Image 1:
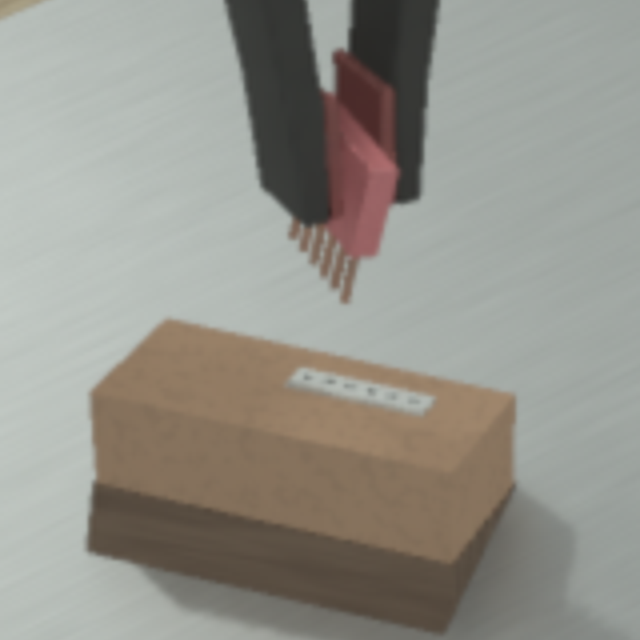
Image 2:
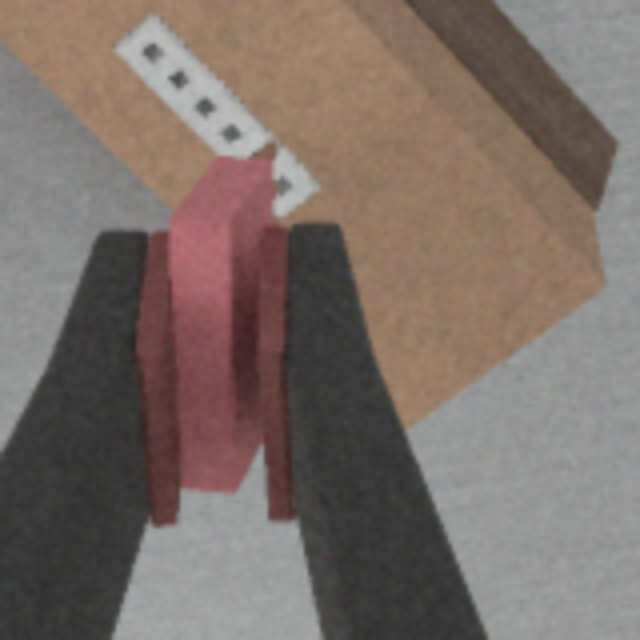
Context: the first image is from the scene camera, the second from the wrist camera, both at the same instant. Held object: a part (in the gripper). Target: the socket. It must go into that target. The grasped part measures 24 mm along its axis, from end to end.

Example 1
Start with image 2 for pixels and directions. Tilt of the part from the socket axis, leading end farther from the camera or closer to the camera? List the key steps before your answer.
Leading end at (273, 247)
20 mm back along its center line: (215, 340)
If it were straight, that would be at (263, 373)
The difference has a component of 24.3 px closer to the camera
At about 11.23 px/mm, that's 24.3 / 11.23 = 2.2 mm
Its tail end leans asin(2.2 / 20) = 6° that way, so its leading end points farther from the camera
Final answer: farther
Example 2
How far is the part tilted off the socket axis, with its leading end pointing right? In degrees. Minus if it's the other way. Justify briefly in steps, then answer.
Leading end at (273, 247)
20 mm back along its center line: (215, 340)
If it were straight, that would be at (263, 373)
The difference has a component of 52.0 px left
At about 13.21 px/mm, that's 52.0 / 13.21 = 3.9 mm
Its tail end leans asin(3.9 / 20) = 11° that way, so its leading end points right
Final answer: 11
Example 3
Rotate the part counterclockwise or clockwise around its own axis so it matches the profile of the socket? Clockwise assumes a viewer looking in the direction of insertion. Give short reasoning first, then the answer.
Across its leading end, its midline runs from (267, 247) to (279, 247)
Matched to the socket, that would run from (268, 251) to (278, 244)
So it's rolled about 40° clockwise
Final answer: counterclockwise
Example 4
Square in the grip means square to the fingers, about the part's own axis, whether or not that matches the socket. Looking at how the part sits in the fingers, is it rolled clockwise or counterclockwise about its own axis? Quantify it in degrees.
clockwise, 2°
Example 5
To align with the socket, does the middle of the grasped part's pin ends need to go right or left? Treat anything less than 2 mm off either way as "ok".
left
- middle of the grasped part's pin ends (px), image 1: (318, 269)
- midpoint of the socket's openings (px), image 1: (360, 388)
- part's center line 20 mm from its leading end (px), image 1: (345, 153)
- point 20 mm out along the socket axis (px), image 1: (358, 271)
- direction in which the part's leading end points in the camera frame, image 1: [-0.32, 0.77, 0.56]
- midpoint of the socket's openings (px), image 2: (218, 121)
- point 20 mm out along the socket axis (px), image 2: (204, 225)
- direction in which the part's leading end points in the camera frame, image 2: [0.16, -0.37, 0.91]
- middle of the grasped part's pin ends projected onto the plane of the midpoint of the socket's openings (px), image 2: (282, 138)
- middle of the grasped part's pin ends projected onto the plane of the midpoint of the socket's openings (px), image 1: (321, 391)
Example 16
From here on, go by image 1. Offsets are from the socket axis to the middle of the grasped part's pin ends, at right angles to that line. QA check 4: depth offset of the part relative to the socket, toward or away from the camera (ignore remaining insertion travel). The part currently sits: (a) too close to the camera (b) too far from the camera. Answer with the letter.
a
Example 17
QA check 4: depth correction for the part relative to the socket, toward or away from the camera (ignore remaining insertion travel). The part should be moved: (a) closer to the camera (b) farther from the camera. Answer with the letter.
b
